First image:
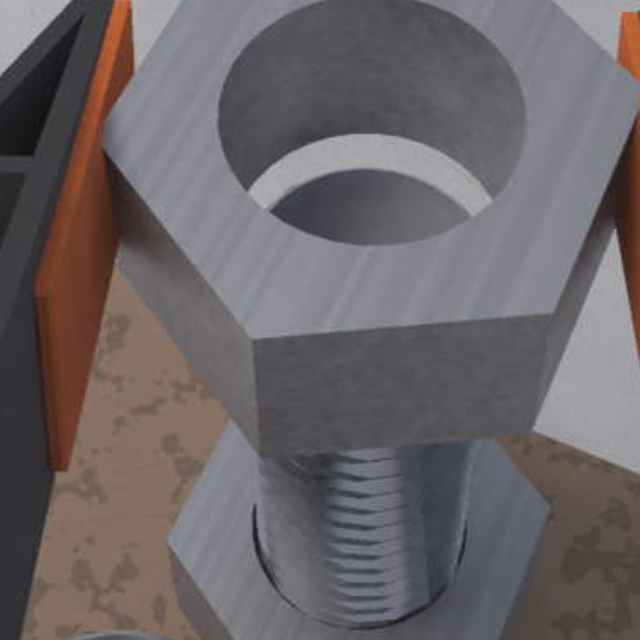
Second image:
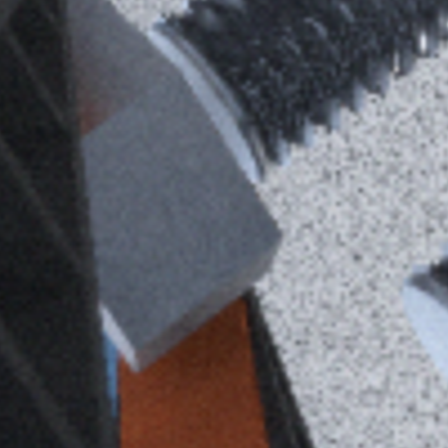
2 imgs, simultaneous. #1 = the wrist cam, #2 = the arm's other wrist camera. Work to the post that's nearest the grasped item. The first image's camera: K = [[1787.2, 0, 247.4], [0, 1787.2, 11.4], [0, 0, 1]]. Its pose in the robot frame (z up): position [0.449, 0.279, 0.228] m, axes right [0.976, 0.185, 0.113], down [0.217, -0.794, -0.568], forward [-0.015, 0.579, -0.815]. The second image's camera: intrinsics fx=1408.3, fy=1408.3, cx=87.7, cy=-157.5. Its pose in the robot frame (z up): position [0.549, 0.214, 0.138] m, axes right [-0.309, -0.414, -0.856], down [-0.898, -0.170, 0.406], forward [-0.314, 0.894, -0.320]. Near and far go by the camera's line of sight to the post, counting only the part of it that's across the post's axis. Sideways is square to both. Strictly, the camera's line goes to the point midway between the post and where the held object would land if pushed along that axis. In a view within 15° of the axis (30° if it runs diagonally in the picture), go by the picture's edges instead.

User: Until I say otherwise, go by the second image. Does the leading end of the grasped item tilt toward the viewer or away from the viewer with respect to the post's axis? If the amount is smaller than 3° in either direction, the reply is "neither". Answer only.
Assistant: neither
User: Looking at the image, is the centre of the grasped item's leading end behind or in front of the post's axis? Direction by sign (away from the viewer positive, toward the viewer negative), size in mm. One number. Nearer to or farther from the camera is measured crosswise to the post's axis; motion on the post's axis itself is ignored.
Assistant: 0
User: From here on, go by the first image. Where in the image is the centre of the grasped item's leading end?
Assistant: (368, 247)
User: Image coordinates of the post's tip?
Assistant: (367, 269)
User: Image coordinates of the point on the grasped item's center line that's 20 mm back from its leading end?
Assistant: (371, 116)
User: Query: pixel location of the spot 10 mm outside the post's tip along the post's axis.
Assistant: (369, 209)
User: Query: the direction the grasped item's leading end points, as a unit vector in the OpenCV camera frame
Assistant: [0.04, 0.63, 0.78]
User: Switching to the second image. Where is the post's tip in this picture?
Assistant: (201, 105)
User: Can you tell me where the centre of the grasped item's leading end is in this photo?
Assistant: (177, 123)
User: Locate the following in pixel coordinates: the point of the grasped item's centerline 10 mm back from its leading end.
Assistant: (110, 172)
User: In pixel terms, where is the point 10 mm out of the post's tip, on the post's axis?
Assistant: (135, 154)
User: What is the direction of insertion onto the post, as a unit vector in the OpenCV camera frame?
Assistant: [0.81, -0.54, 0.23]
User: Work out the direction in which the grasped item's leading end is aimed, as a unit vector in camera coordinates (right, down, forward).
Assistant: [0.81, -0.54, 0.23]
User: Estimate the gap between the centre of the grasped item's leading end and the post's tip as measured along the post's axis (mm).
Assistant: 4 mm
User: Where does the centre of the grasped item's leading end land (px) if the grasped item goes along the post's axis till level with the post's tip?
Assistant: (201, 105)
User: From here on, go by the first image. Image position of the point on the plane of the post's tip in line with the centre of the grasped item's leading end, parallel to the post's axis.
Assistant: (367, 268)
